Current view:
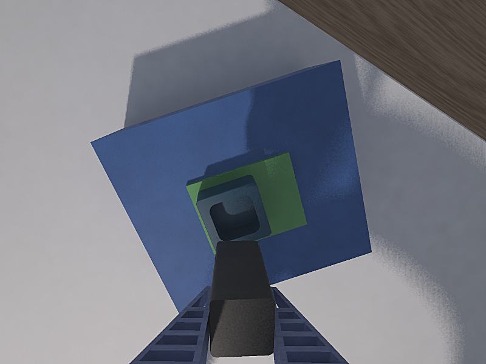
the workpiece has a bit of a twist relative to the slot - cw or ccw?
cw
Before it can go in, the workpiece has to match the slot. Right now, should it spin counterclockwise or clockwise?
counterclockwise
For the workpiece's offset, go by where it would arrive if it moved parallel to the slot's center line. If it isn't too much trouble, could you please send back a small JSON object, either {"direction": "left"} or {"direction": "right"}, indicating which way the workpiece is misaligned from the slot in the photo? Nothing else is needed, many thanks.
{"direction": "left"}
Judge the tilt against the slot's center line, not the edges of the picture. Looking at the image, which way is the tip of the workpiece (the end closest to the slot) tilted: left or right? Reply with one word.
right
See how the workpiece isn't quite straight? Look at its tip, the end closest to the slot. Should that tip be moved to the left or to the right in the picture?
Left
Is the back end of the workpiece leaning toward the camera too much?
Yes
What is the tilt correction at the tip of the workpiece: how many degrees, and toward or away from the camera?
10° toward the camera
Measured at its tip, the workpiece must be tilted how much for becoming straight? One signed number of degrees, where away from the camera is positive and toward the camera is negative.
-10°
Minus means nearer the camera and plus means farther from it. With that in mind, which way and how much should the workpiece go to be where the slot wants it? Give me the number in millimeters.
-3.0 mm
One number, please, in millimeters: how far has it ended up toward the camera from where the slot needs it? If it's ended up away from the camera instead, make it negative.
-3.0 mm
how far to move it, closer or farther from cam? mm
closer, 3.0 mm
